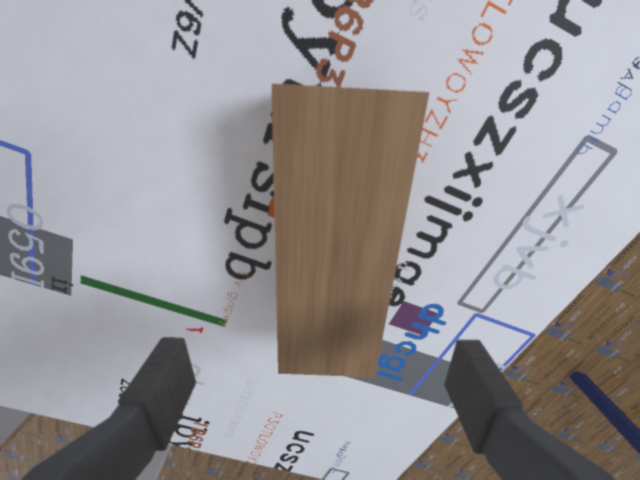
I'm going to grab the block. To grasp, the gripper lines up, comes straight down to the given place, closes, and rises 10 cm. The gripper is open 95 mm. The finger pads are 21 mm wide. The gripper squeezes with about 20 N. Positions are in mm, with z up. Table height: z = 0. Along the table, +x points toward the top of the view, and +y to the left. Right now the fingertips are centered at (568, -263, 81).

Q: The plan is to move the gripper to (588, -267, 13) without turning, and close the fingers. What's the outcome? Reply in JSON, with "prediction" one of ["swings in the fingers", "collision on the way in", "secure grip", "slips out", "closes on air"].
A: {"prediction": "secure grip"}

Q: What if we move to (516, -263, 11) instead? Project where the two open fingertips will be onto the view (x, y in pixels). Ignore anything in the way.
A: (250, 331) and (391, 332)

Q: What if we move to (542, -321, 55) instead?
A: (343, 357) and (537, 358)
